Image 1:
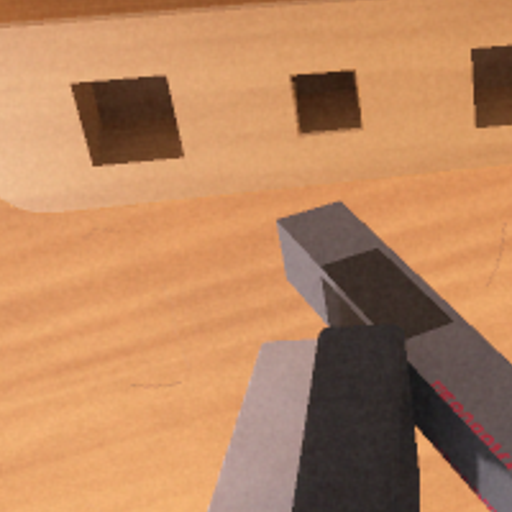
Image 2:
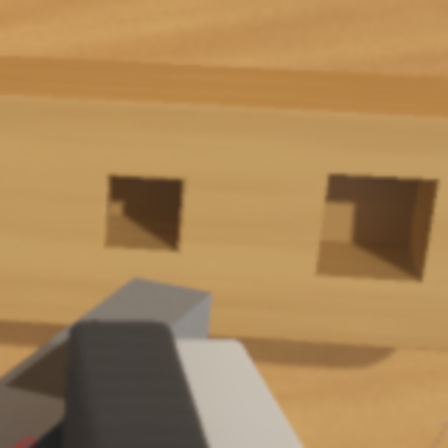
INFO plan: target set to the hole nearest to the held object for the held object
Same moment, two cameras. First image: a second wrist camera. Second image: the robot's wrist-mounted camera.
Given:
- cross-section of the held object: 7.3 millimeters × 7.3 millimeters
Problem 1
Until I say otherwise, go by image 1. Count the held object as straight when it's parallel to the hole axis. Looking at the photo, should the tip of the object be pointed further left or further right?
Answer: It should be pointed further right.

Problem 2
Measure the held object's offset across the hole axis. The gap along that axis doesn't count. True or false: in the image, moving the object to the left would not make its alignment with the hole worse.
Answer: False
